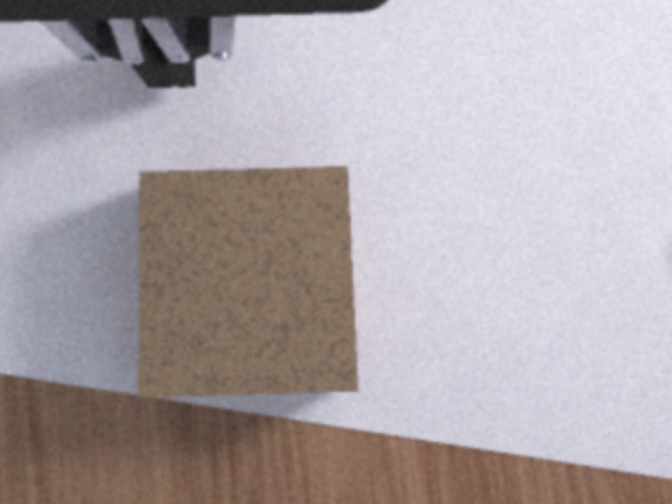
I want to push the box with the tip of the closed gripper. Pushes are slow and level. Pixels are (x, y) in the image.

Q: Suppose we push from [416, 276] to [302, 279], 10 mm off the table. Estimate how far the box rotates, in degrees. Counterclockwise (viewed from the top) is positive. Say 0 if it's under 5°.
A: 0

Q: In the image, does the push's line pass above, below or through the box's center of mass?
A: Through it

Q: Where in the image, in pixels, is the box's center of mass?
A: [247, 280]
